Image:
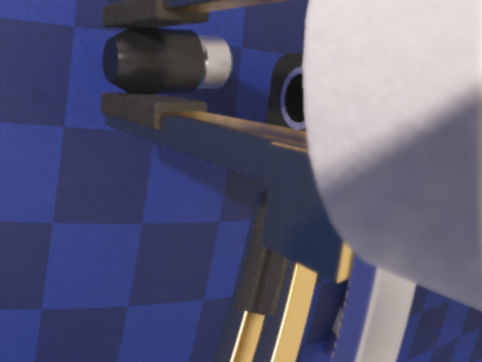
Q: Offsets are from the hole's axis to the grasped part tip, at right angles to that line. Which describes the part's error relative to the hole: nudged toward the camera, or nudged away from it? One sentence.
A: It's nudged away from the camera.
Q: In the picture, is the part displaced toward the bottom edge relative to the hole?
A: No
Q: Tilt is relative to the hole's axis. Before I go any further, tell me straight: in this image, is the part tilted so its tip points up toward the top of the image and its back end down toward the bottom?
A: Yes
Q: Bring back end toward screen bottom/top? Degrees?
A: Toward screen top, 5°
